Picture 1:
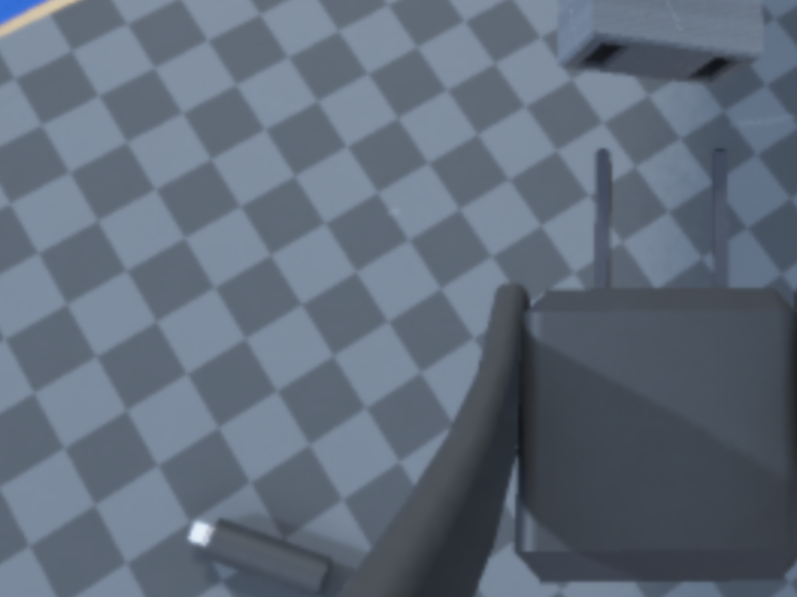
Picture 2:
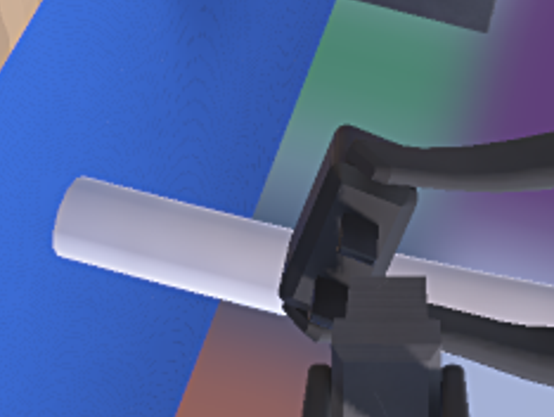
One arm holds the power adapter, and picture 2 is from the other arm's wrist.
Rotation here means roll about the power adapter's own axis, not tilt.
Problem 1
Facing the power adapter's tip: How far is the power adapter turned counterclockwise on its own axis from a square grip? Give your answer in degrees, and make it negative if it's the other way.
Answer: 0
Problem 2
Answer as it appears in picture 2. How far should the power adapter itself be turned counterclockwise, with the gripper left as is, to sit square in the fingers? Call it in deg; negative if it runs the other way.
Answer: 0
